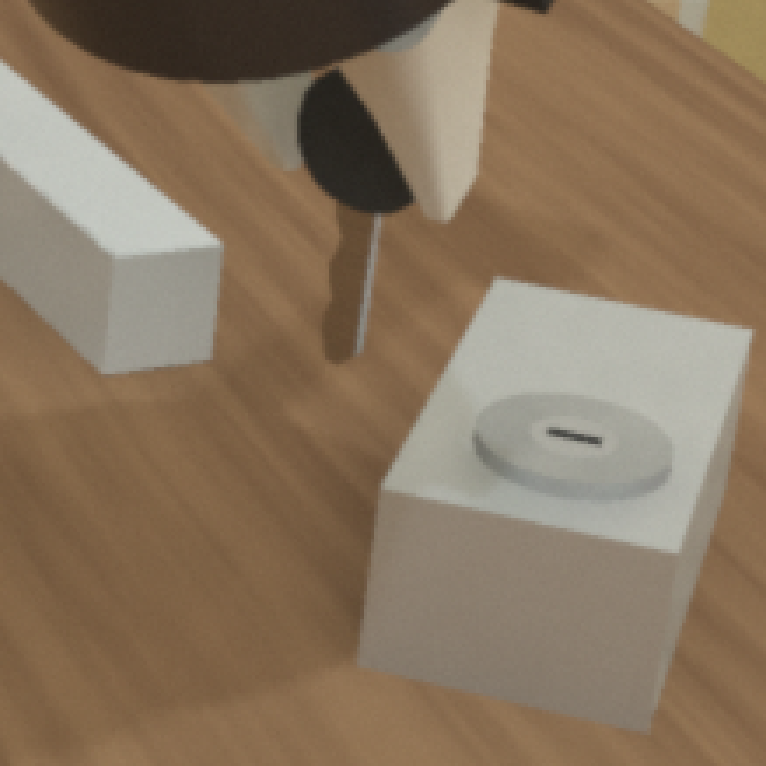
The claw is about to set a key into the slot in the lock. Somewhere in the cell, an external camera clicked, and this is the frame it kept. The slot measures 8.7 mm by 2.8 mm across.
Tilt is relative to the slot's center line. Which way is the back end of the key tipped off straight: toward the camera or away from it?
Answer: The back end is tipped toward the camera.
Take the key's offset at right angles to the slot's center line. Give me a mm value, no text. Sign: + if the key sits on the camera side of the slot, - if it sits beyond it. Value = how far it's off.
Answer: -13
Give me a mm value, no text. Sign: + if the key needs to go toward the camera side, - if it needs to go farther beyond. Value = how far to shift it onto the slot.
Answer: 13
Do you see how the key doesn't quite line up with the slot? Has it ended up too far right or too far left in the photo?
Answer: It's ended up too far left.
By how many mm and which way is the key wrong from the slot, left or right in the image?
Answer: 39 mm left
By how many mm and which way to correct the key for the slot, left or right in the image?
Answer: 39 mm right
